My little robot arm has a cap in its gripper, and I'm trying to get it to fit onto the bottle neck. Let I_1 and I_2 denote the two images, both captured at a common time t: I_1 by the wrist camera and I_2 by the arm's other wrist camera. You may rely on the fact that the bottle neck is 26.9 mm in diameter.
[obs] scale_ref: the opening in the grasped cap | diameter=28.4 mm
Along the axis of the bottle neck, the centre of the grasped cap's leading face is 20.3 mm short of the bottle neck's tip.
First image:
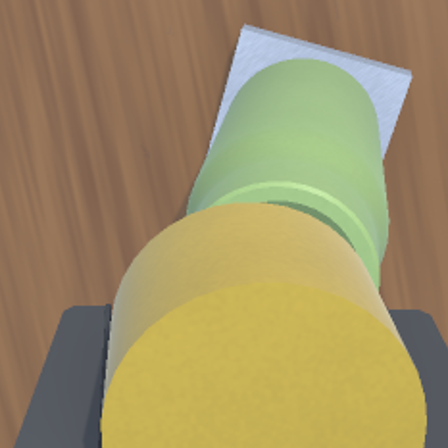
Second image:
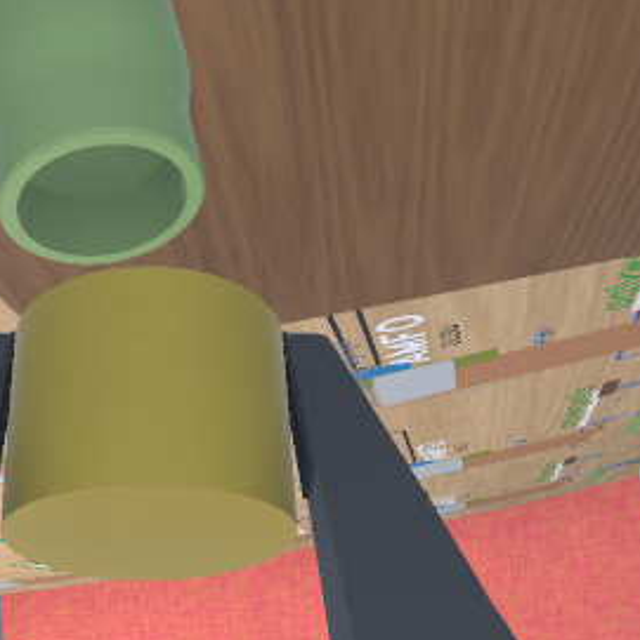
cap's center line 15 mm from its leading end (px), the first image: (255,389)
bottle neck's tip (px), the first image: (277,280)
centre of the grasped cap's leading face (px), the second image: (148,342)
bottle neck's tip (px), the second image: (102,204)
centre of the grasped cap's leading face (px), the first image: (244,329)
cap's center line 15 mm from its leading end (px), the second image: (148,460)
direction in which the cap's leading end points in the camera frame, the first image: [0.01, -0.41, 0.91]
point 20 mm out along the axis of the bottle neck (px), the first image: (267,342)
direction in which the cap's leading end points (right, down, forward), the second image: [0.00, -0.85, 0.53]
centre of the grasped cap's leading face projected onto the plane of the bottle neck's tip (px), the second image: (123,208)
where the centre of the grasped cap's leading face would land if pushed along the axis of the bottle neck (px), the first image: (257,268)
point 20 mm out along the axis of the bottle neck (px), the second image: (125,336)
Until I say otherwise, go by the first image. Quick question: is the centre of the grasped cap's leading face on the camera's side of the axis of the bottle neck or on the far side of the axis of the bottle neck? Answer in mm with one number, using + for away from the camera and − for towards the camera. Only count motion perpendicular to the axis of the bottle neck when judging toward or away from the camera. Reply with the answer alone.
-1.2
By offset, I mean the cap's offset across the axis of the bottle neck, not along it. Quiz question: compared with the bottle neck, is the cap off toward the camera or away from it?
Toward it
